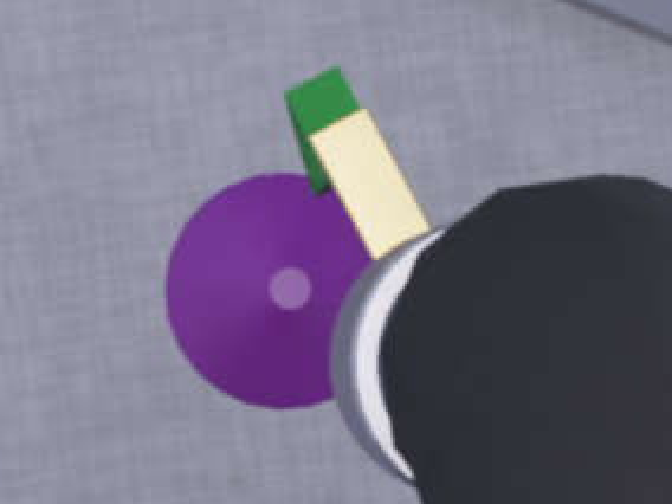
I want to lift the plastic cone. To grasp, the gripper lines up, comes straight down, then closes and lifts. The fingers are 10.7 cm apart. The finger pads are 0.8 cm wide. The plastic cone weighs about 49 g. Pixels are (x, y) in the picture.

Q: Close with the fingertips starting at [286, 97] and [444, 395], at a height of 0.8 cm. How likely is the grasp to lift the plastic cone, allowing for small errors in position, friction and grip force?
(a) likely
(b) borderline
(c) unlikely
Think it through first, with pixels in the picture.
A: Way in: clear.
The fingers overlap it by 0.4 cm from their tips.
They meet a corner or a slope.
That's too steep for friction to hold.
Answer: c
